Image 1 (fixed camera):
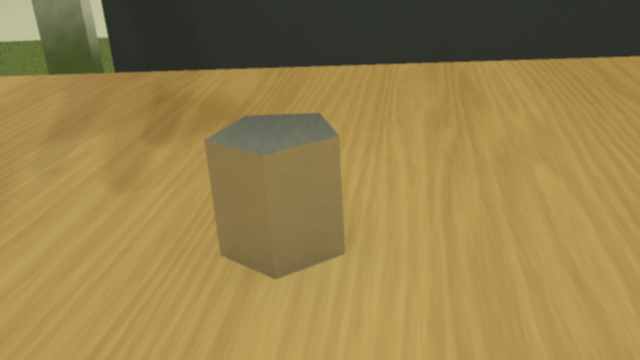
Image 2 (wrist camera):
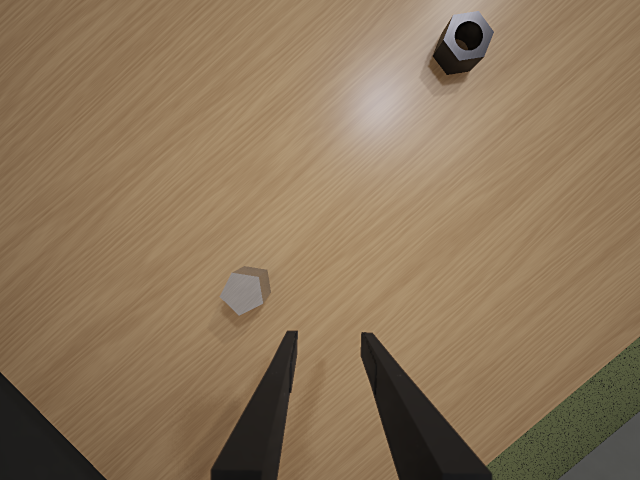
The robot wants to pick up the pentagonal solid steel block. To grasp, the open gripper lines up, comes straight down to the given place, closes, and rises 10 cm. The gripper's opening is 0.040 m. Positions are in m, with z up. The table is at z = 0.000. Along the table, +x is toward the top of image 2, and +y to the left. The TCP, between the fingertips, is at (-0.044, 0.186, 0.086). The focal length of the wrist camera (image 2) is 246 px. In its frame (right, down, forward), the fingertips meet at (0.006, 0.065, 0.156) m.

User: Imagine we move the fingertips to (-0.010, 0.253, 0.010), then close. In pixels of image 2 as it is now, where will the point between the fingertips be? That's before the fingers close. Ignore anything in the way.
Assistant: (252, 269)

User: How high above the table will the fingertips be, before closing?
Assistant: 0.010 m

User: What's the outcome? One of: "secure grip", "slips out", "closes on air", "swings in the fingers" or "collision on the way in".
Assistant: secure grip
